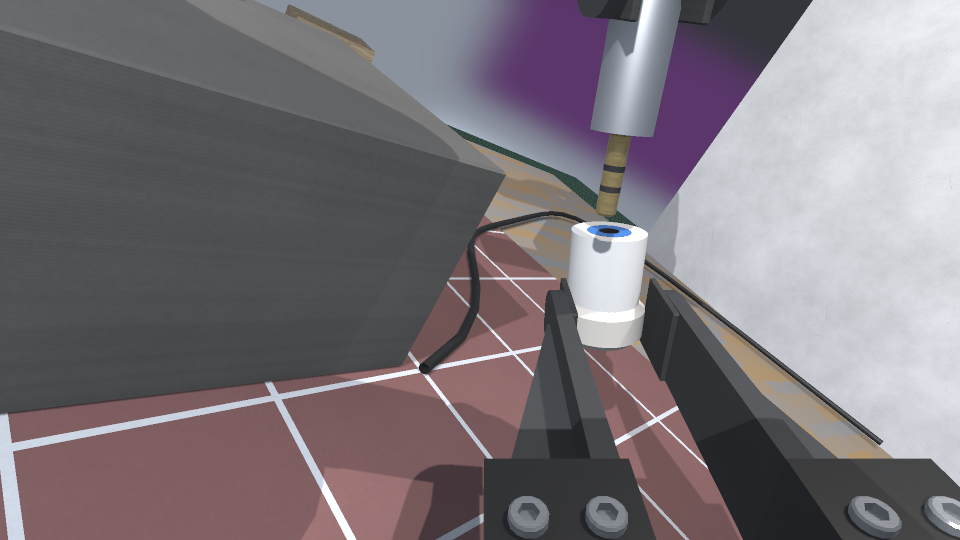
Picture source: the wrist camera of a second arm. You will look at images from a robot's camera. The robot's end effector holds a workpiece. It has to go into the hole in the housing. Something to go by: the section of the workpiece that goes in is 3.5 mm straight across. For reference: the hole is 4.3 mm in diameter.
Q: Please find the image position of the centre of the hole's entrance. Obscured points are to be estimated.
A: (609, 231)
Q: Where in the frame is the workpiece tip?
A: (605, 215)
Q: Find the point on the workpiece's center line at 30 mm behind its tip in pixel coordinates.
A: (642, 24)
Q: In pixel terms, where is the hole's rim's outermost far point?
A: (609, 228)
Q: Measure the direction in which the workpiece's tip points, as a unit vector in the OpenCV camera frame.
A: [-0.10, 0.93, 0.36]
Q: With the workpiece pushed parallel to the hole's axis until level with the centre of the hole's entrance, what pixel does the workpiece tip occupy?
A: (600, 254)
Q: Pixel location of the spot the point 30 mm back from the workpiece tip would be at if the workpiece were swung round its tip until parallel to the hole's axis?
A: (625, 23)
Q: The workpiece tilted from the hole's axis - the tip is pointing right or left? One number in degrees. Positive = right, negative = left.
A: -5
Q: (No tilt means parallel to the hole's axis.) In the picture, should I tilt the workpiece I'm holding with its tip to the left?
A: No
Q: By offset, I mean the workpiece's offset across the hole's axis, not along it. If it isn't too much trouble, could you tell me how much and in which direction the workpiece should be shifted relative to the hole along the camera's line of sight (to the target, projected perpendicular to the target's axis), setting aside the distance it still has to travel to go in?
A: 16.4 mm away from the camera
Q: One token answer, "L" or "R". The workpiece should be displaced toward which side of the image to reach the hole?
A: R
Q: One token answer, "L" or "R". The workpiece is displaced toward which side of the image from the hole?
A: L
